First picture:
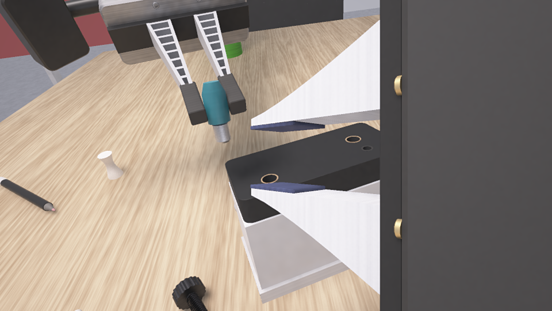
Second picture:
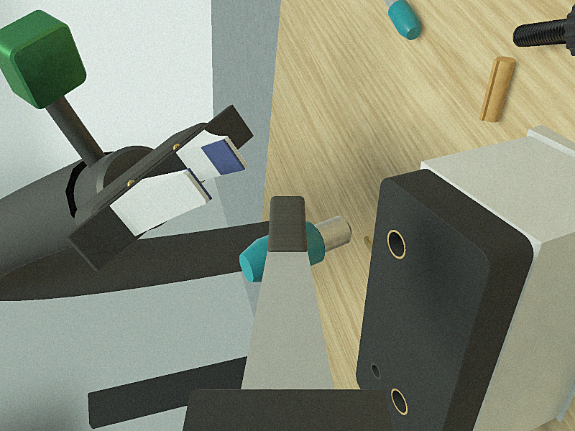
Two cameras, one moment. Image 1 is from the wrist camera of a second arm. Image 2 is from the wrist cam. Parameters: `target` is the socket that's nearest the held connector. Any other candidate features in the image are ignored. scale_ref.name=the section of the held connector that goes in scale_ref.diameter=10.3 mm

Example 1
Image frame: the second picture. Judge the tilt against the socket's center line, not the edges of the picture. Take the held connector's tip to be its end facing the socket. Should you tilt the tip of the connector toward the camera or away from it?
toward
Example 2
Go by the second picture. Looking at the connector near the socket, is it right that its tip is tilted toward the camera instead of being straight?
No
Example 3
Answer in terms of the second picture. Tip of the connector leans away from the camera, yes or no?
Yes
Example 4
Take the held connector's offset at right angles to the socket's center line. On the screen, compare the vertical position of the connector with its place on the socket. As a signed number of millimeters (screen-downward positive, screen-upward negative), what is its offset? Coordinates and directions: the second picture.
-11.2 mm
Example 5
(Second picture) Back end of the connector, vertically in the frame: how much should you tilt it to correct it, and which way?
5.6°, up
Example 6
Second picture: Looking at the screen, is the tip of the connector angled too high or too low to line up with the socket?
Too high
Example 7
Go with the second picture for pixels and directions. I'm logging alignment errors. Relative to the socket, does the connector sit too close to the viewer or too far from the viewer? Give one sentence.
It sits too close to the viewer.
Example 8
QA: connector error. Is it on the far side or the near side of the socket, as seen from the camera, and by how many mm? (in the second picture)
Near side, 23.1 mm
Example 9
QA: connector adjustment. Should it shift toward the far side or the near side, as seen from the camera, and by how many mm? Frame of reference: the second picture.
Far side, 23.1 mm
